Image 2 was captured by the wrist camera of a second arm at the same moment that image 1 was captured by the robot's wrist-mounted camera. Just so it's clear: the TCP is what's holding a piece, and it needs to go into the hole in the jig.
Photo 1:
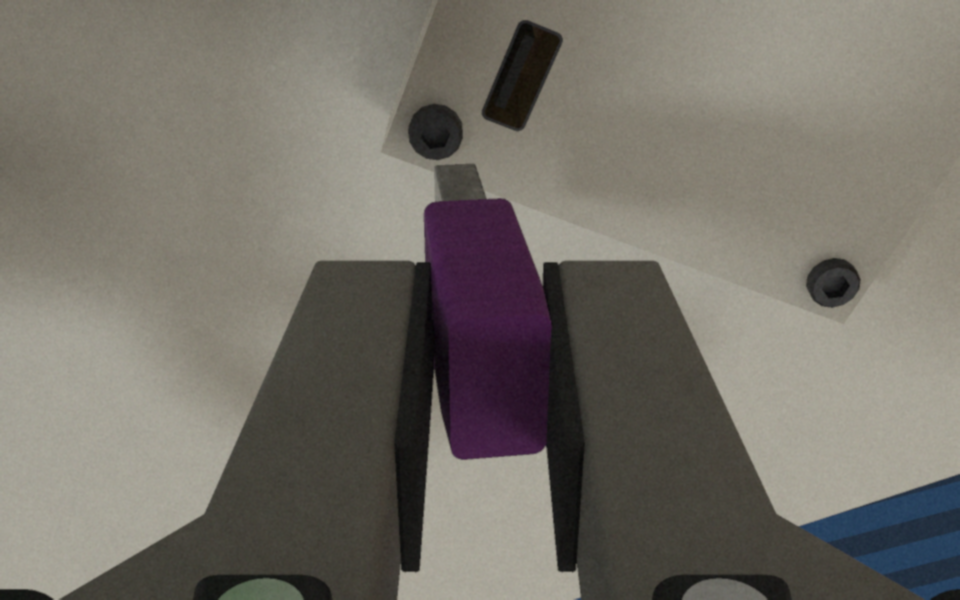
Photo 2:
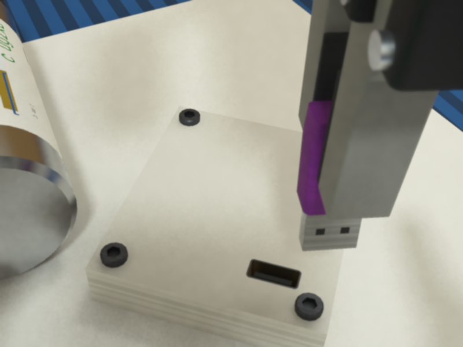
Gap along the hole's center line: 21.2 mm

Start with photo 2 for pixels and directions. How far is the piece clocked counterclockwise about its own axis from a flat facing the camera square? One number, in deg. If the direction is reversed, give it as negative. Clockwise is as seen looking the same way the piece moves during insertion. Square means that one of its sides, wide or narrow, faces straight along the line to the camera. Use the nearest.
19.0
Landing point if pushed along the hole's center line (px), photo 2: (314, 297)
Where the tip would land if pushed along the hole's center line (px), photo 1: (459, 144)
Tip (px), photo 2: (327, 243)
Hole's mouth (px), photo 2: (273, 273)

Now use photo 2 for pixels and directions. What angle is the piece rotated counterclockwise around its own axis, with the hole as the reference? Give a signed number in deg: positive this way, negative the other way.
21.9
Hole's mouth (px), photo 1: (521, 77)
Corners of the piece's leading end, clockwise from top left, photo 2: (298, 237), (351, 234), (356, 248), (302, 252)
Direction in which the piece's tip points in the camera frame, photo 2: [-0.01, 0.79, 0.61]

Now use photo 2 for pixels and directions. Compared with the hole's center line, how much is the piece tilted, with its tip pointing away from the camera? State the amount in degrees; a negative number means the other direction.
-6.6

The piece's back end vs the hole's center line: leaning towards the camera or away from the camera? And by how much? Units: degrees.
Away, 6.6 degrees
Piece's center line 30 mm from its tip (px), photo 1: (493, 363)
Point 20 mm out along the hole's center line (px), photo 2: (281, 221)
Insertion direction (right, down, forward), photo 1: [0.00, -0.50, 0.87]
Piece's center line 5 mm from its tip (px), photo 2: (329, 226)
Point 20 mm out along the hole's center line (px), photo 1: (528, 134)

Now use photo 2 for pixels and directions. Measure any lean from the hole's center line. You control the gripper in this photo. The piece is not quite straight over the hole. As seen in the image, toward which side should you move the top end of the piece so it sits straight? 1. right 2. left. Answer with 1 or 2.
1

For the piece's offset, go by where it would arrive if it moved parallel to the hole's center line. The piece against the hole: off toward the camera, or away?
toward the camera

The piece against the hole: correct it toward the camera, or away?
away

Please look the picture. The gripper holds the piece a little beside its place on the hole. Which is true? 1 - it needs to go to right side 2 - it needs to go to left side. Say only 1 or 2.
2

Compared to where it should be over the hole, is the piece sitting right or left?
right
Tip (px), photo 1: (455, 215)
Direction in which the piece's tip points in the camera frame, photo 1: [-0.13, -0.49, 0.87]
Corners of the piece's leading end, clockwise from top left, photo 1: (433, 164), (475, 162), (476, 262), (436, 265)
